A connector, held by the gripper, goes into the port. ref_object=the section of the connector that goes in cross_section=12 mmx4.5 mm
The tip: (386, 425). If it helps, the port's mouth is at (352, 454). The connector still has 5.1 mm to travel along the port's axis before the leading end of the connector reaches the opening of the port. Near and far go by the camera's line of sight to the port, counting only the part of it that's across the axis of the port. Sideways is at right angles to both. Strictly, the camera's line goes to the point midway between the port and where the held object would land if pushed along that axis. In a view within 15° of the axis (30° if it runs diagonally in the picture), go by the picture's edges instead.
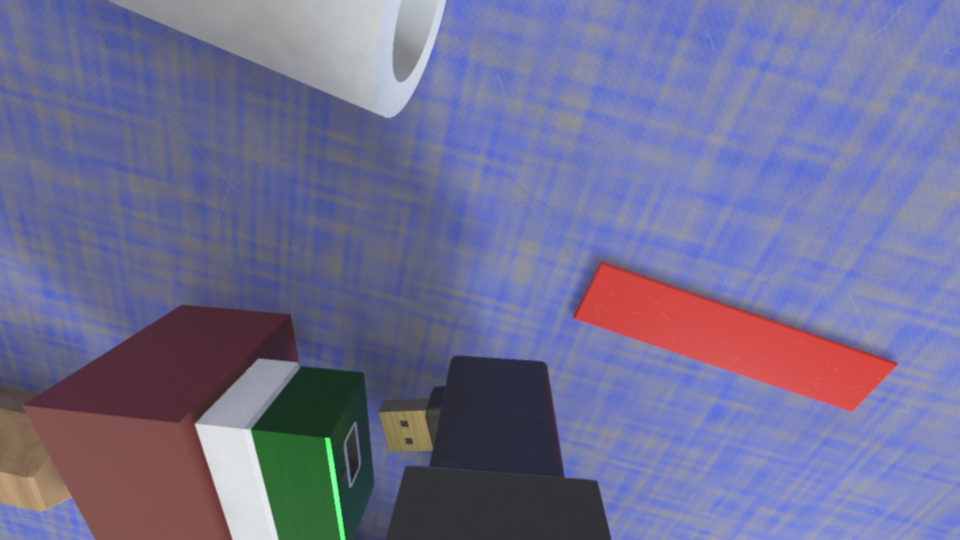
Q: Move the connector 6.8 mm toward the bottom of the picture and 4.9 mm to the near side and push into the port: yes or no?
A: No. Tilt the connector's back end 7 degrees toward the bottom of the picture and 8 degrees to the far side, pivoting on its tip. Then make that move, and slide it straight in.
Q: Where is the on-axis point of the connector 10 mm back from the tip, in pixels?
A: (426, 424)
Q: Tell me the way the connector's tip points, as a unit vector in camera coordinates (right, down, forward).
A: [-0.98, 0.09, 0.15]
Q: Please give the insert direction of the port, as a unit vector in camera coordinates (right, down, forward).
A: [-0.99, -0.08, 0.07]
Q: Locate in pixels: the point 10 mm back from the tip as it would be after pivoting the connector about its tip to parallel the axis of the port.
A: (427, 430)
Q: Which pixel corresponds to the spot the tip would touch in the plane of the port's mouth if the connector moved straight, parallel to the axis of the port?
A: (365, 423)
